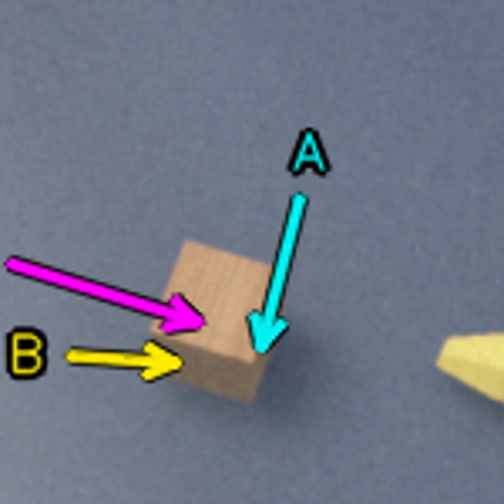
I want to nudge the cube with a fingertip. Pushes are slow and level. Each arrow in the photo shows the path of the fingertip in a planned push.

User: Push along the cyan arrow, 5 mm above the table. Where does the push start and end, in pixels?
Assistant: From (299, 198) to (261, 346)

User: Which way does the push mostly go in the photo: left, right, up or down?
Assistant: down

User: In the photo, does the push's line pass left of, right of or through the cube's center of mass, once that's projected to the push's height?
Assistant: Right of it

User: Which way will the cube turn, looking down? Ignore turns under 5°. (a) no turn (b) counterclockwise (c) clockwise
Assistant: c
